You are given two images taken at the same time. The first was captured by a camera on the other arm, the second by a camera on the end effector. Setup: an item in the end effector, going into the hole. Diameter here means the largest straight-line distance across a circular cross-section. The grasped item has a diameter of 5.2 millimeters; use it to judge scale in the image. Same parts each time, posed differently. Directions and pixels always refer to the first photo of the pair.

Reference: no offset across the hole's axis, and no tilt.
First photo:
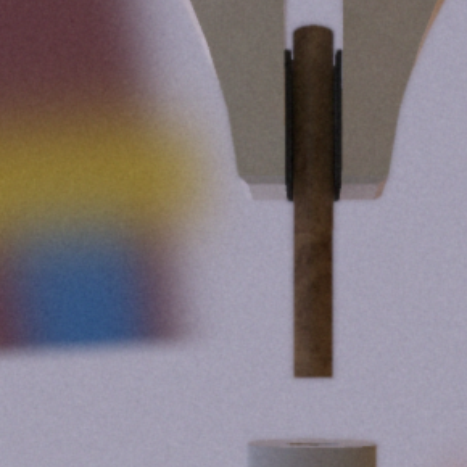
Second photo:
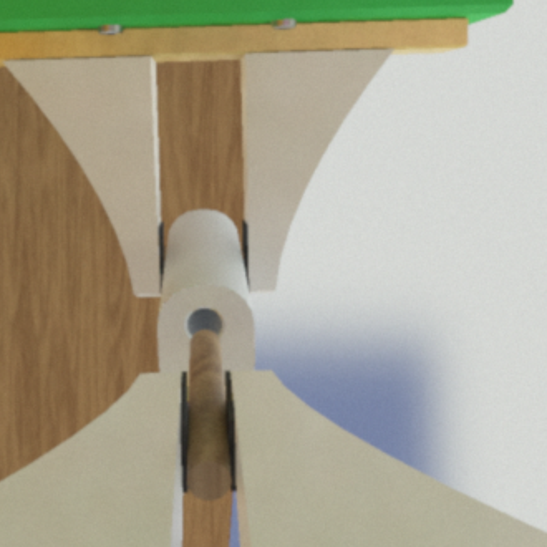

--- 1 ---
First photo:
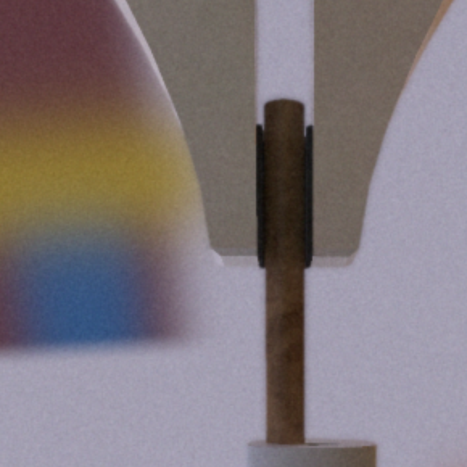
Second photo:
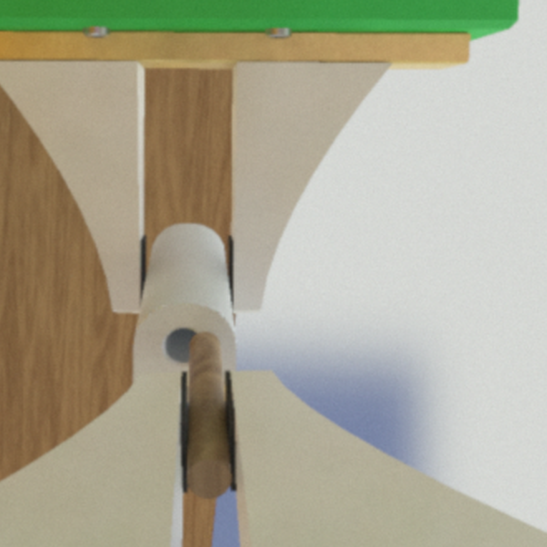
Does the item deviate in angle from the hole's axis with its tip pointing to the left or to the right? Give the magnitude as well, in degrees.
0 deg

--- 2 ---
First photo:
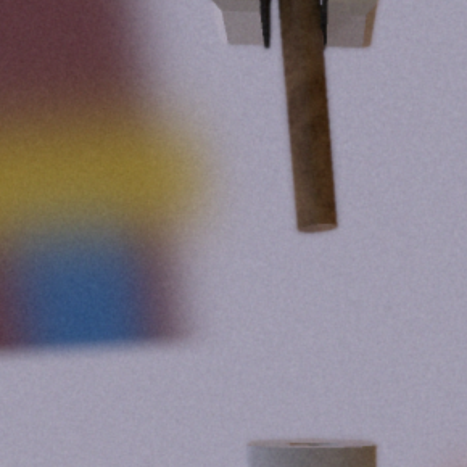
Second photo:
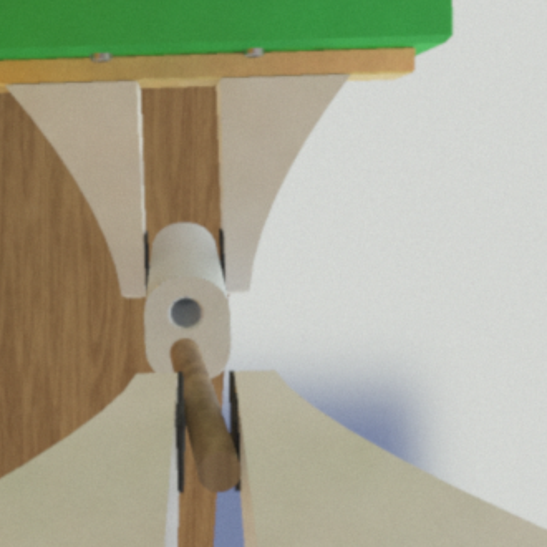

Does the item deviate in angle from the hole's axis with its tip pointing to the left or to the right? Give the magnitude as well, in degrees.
5 deg right

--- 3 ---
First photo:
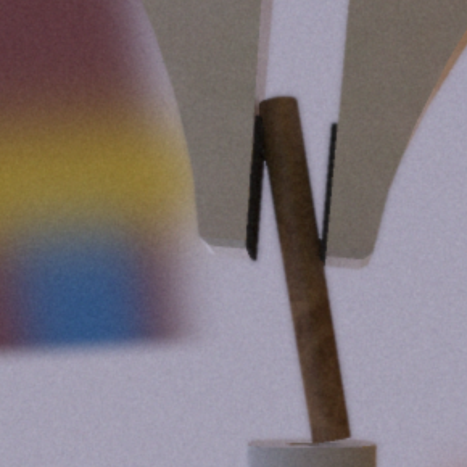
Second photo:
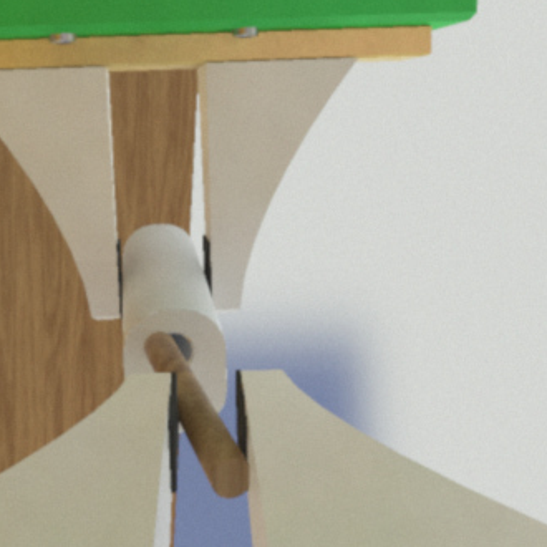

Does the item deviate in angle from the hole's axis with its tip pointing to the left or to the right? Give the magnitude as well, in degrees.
9 deg right

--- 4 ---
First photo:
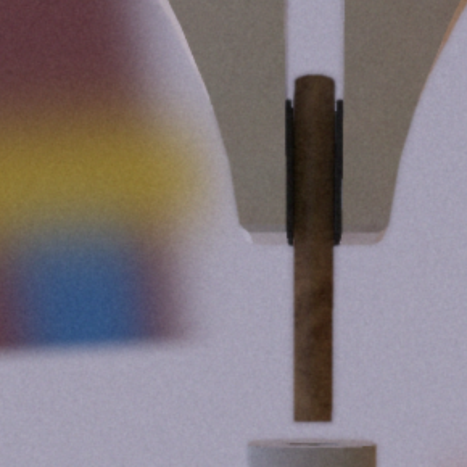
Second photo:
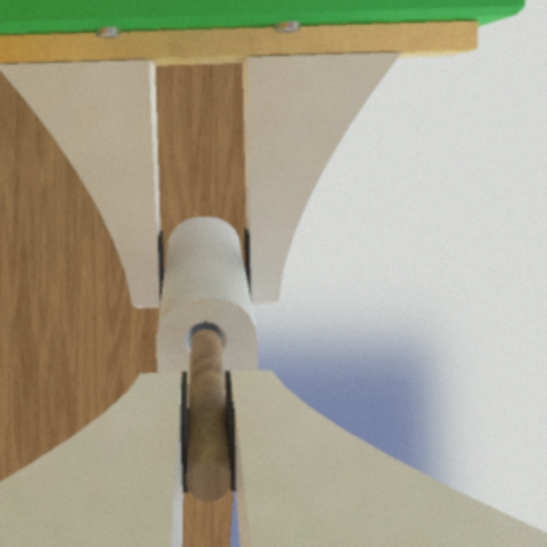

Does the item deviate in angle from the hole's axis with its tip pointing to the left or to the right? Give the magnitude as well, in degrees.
0 deg

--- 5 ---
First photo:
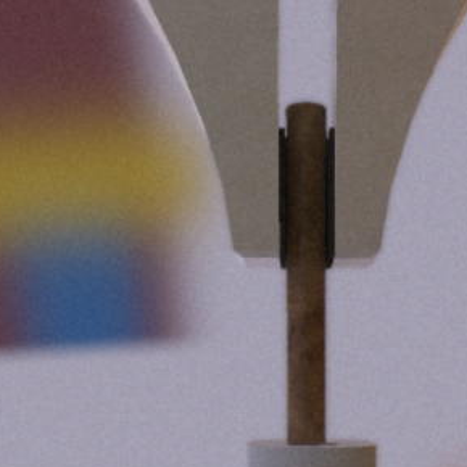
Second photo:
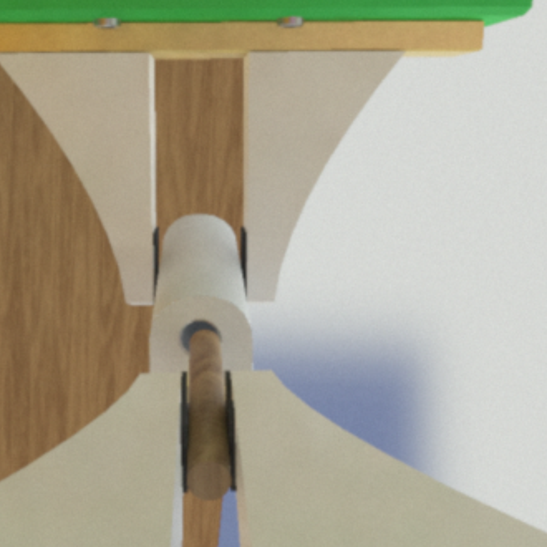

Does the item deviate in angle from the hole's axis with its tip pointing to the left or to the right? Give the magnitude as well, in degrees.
0 deg
